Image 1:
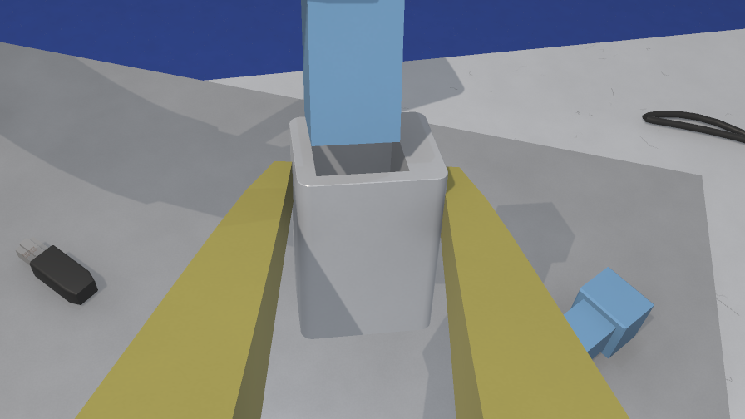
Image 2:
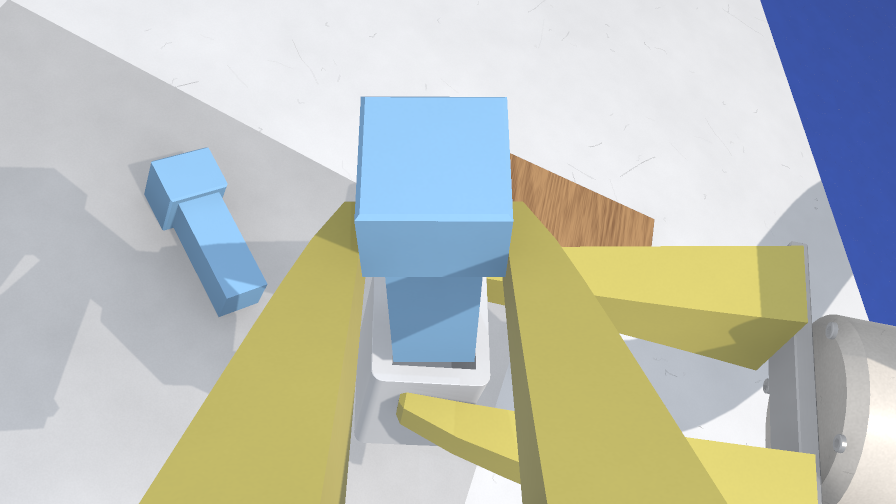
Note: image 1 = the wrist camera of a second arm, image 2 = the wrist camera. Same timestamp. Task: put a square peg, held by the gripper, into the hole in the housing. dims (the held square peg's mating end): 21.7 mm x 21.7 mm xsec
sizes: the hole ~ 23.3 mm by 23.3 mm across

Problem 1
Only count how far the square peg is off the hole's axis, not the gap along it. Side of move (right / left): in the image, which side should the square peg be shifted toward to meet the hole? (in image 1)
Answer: Right

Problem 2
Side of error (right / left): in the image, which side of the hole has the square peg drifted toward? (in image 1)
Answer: Left

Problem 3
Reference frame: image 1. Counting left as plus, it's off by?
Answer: 1.8 mm

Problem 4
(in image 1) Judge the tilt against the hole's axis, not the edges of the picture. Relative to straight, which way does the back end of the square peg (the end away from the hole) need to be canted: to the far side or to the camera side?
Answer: Camera side

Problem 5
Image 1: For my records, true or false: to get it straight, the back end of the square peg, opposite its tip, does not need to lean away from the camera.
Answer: True

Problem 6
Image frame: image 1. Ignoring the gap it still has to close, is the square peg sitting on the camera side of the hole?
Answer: No

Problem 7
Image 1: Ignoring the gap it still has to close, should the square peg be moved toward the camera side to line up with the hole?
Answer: Yes

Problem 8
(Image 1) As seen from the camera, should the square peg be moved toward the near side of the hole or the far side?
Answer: near
